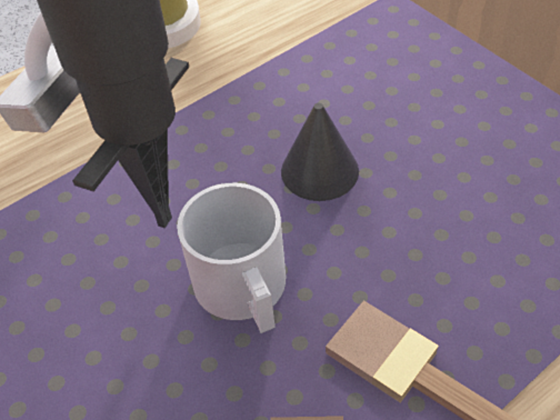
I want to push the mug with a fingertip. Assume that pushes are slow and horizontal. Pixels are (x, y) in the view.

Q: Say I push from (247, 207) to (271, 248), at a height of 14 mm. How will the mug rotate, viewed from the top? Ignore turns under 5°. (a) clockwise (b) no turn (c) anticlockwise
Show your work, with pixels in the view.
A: In the view, it goes mostly down.
The center of mass is at (238, 262). Projected to the push's height, it's at (240, 276).
The push's line passes right of the center of mass.
Pushing down, right of the center of mass, turns it clockwise.
Answer: a
